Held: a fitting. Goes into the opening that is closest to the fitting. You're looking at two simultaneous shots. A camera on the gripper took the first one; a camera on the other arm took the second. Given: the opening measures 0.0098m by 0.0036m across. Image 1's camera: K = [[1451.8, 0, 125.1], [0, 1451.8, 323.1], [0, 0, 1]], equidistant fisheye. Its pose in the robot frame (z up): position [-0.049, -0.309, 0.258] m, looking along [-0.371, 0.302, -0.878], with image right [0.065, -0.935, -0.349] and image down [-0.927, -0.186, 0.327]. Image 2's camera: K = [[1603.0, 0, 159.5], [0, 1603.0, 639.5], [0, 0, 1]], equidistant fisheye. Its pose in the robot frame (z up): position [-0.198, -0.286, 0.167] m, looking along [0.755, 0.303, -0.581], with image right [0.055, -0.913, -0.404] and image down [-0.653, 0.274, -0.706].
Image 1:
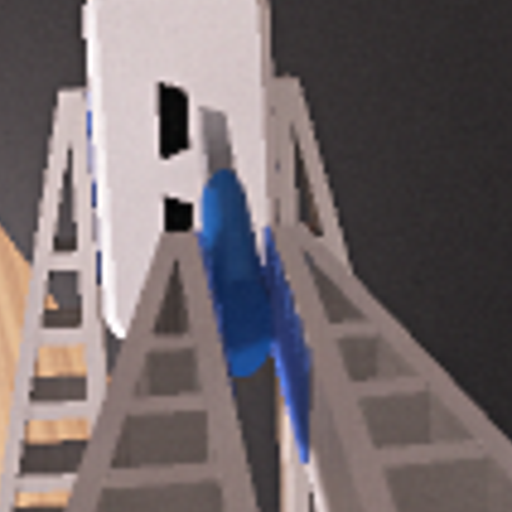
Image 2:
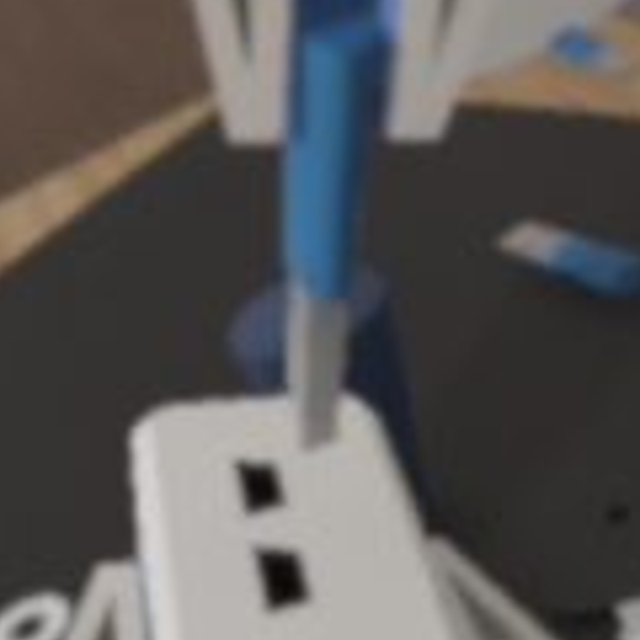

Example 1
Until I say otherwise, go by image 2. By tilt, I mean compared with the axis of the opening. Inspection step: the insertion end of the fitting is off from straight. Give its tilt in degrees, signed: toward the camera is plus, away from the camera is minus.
-19°
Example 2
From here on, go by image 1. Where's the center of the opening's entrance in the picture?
[173, 120]
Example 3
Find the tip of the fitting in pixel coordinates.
[212, 137]
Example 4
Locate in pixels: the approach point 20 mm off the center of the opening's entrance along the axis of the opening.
[180, 147]
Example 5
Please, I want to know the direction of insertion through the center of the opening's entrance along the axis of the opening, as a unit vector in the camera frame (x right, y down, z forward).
[-0.01, -0.28, 0.96]
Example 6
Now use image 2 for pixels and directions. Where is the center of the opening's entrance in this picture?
[260, 485]
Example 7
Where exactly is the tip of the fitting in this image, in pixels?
[312, 414]
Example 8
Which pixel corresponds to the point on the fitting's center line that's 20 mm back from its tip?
[322, 219]
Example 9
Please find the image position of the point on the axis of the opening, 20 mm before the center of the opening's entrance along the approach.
[254, 259]
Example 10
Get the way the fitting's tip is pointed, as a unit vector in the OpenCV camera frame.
[0.03, 0.59, 0.81]
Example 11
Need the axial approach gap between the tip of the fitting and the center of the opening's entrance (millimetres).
6.9
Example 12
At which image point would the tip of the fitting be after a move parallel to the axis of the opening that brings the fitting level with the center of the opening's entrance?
[313, 489]
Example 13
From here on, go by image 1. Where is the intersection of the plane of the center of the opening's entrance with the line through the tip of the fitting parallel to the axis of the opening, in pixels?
[209, 128]
